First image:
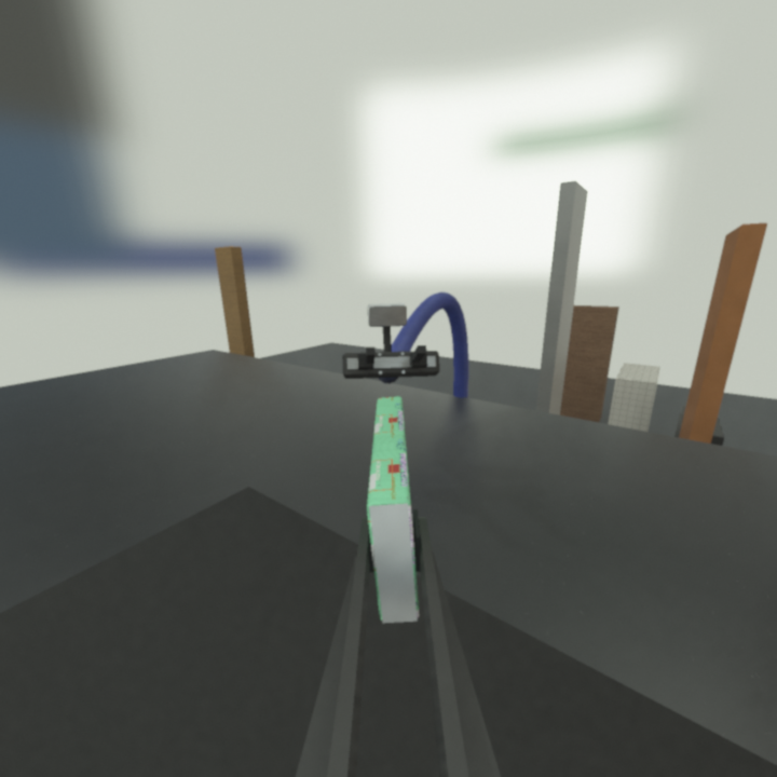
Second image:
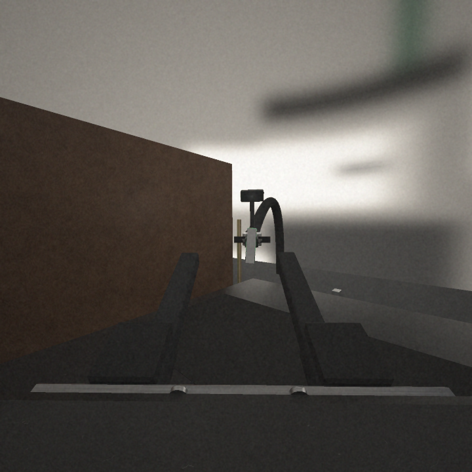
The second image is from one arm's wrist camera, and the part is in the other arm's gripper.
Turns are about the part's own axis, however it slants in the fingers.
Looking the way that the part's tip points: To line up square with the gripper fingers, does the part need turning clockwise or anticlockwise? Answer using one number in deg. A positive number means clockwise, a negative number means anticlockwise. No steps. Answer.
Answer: 3.8
